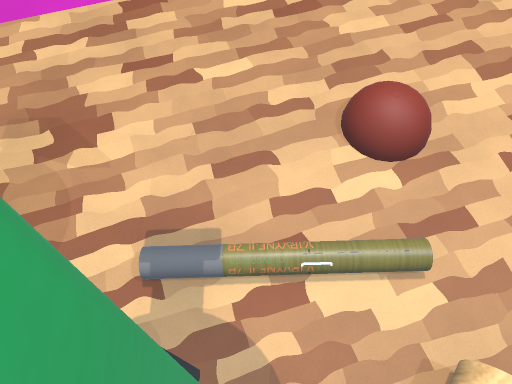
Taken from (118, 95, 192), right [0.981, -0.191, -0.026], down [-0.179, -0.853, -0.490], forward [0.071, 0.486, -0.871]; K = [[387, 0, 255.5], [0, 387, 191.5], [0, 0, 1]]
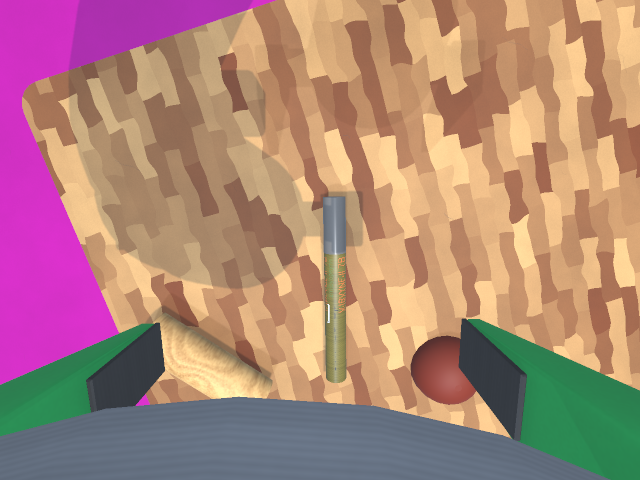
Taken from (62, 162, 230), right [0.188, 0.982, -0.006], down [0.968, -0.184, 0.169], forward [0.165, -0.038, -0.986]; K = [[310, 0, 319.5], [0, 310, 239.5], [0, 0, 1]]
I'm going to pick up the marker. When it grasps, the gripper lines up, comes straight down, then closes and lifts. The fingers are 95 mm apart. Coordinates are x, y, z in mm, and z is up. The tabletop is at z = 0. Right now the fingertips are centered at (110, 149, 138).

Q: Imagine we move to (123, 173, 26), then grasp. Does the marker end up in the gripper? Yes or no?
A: No

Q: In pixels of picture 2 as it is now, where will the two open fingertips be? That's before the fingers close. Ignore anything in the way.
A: (285, 274) and (425, 271)
